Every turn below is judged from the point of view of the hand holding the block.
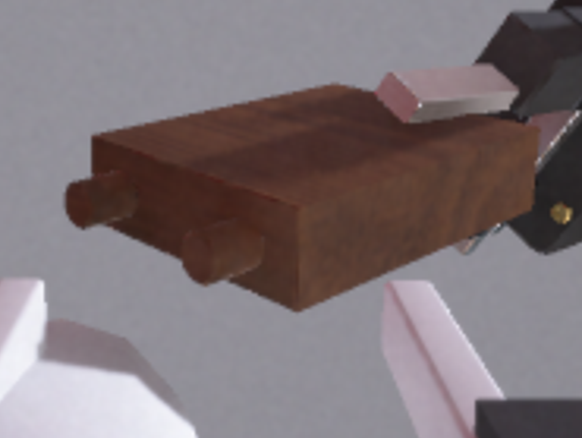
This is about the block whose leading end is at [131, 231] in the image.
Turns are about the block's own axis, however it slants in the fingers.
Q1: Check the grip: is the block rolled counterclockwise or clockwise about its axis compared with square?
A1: clockwise
